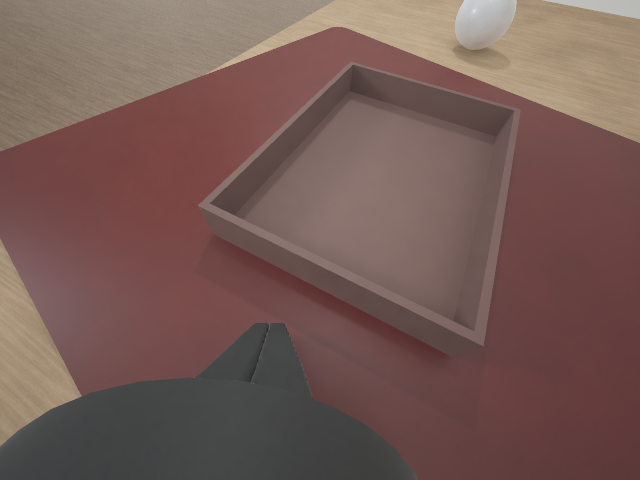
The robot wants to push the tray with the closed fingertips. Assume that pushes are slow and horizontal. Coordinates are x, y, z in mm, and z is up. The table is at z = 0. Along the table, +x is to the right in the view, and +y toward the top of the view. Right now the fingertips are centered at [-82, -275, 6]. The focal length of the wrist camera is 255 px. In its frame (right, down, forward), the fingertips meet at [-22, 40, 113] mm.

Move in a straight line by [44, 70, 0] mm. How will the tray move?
It slides along with almost no turn.

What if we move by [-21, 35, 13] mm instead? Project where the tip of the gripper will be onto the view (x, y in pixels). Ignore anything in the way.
[229, 248]
